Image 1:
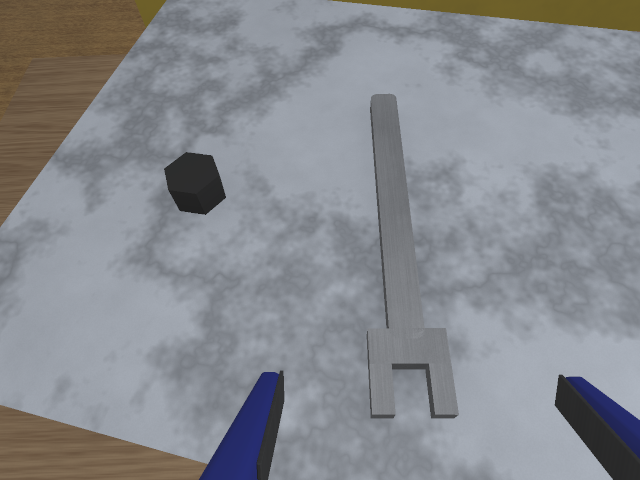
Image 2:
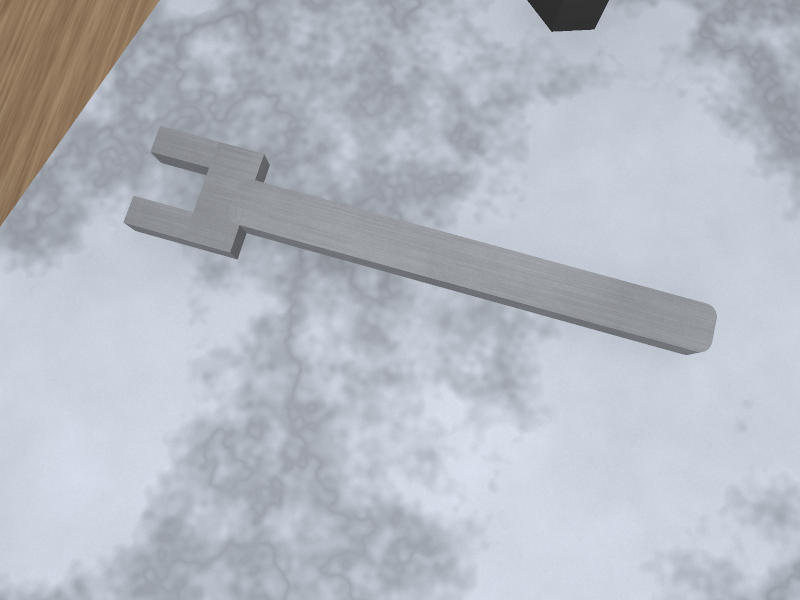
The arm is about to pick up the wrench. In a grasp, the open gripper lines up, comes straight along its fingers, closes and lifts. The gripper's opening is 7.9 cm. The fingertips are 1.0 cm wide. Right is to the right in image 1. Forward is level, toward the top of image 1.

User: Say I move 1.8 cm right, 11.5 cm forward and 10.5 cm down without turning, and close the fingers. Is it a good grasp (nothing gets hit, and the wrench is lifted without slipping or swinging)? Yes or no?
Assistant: No

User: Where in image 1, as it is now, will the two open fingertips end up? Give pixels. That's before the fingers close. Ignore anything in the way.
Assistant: (338, 238) and (464, 238)

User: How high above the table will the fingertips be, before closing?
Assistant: 1.7 cm
